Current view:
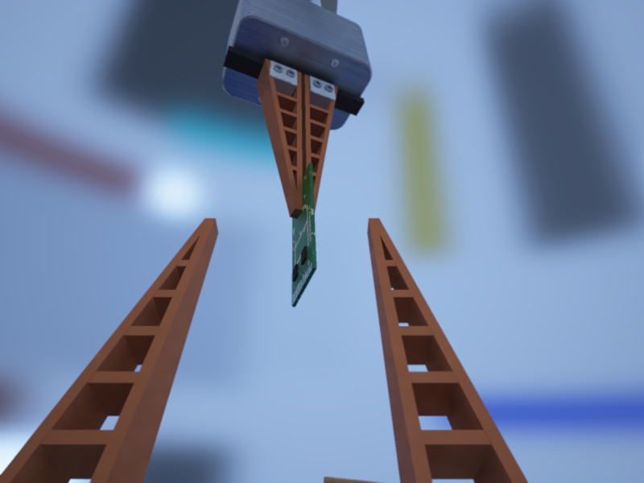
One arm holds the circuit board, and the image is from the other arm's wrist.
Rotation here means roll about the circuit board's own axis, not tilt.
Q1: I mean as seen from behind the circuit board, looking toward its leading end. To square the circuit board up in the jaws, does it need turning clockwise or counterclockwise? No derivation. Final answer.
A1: Counterclockwise
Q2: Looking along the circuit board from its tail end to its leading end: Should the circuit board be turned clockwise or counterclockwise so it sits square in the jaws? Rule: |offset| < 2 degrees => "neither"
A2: Counterclockwise
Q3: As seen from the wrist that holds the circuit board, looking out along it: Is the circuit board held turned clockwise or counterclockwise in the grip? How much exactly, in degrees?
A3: Clockwise, 7 degrees
